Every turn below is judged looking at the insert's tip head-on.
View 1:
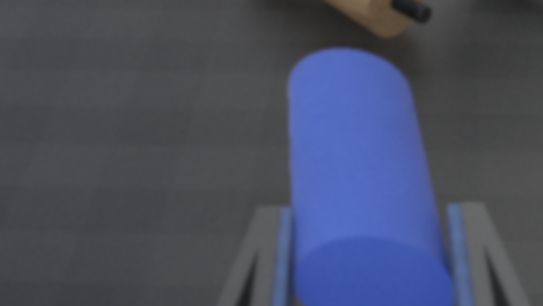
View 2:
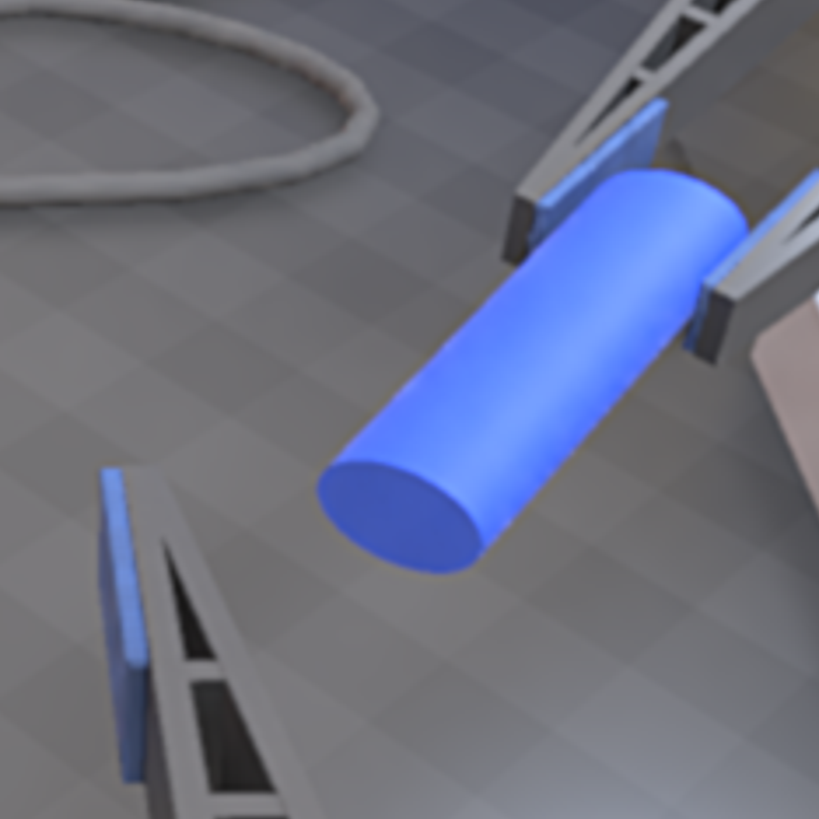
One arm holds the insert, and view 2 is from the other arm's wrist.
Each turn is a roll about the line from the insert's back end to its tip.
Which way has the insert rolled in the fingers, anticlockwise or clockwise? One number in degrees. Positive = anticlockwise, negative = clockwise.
16
